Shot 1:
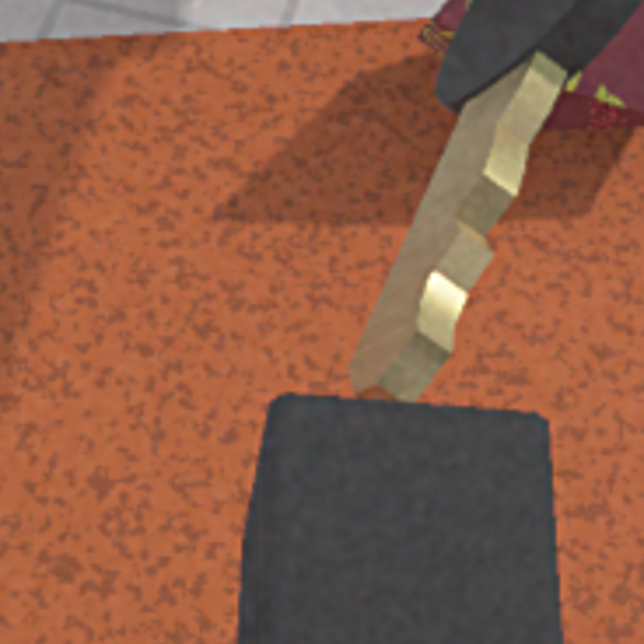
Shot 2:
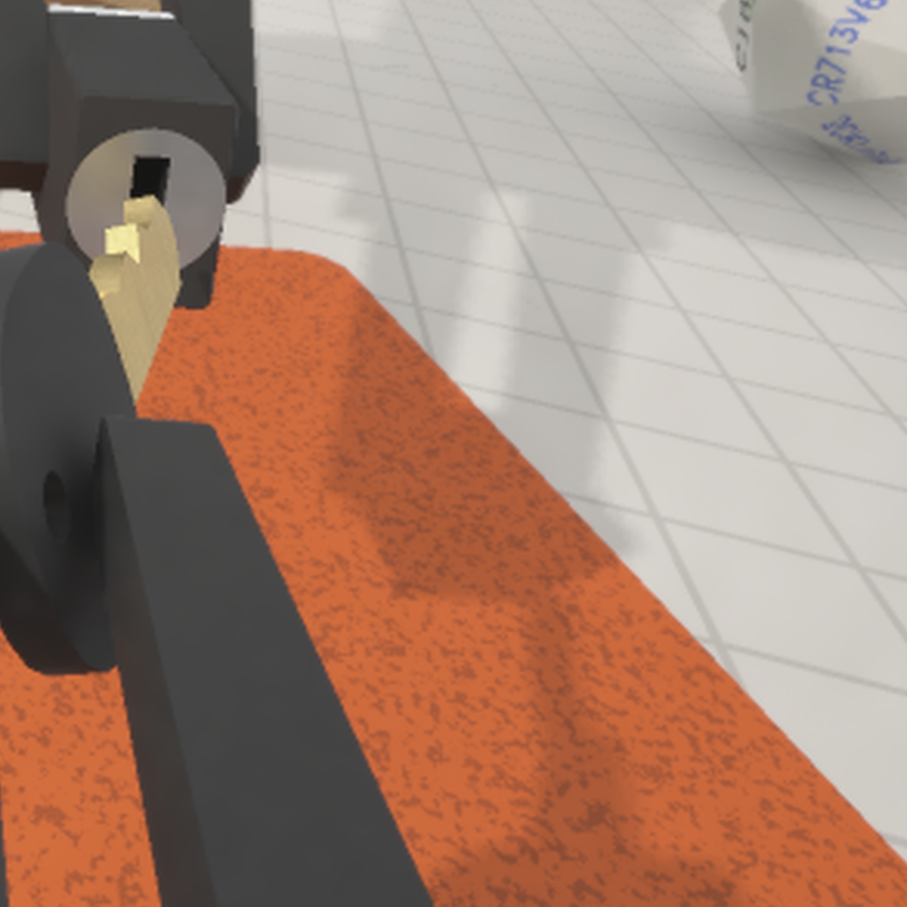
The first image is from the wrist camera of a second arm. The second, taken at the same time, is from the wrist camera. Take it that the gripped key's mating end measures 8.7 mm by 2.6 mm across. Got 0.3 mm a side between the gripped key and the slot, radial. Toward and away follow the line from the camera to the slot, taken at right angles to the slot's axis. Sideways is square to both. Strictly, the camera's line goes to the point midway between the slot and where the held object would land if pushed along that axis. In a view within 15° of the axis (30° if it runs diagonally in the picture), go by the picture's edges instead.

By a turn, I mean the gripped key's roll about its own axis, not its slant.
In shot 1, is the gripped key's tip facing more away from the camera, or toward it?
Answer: toward

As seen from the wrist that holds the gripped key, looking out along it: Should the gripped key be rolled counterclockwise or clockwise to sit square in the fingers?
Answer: clockwise

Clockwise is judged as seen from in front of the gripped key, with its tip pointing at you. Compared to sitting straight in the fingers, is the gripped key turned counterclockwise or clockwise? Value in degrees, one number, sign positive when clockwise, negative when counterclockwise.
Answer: +24
